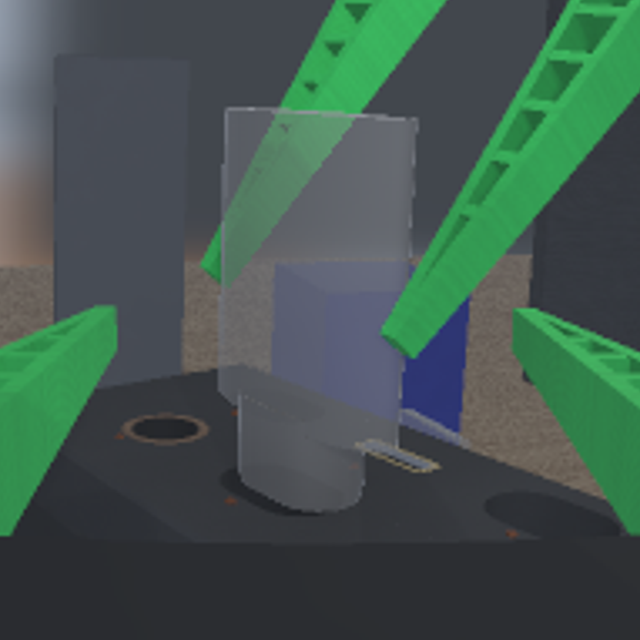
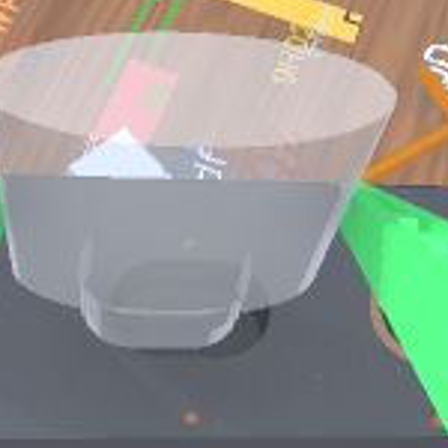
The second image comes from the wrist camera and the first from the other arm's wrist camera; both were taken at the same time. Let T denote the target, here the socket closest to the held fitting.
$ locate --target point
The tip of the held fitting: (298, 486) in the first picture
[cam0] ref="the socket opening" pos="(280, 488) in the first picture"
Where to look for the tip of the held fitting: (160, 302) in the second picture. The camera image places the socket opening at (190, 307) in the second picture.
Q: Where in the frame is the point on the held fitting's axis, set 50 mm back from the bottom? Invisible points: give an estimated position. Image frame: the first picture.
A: (308, 210)
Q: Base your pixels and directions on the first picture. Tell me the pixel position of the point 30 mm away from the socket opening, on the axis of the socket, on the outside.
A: (285, 332)
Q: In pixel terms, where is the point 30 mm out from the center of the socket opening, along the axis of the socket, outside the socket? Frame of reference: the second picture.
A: (206, 233)
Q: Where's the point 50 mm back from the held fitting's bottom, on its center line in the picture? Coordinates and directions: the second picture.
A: (180, 159)
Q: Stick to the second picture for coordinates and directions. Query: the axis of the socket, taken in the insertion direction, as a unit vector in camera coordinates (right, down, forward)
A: [-0.08, 0.48, 0.87]
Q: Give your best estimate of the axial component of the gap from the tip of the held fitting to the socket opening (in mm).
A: 2.3 mm
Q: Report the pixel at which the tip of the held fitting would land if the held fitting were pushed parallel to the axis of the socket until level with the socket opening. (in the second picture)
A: (159, 307)
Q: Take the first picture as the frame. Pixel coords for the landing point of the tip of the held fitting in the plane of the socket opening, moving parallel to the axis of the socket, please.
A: (298, 497)
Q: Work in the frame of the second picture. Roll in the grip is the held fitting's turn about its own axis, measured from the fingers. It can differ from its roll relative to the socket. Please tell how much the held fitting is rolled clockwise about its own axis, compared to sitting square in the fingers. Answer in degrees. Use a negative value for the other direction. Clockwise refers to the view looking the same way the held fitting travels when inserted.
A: 0.1
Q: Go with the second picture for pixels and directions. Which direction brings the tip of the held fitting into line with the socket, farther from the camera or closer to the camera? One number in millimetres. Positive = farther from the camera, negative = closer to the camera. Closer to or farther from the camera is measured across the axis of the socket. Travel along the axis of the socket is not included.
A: 0.9
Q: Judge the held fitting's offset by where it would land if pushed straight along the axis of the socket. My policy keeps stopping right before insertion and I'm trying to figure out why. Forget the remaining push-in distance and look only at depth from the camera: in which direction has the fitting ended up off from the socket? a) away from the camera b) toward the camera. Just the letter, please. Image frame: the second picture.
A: b
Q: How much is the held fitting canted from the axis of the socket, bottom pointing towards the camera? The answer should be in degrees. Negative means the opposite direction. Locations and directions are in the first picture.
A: 0.0
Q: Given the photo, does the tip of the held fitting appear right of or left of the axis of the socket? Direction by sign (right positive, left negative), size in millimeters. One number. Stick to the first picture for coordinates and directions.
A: 3.3
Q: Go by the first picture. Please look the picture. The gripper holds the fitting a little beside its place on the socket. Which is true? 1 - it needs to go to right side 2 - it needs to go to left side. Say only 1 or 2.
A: 2
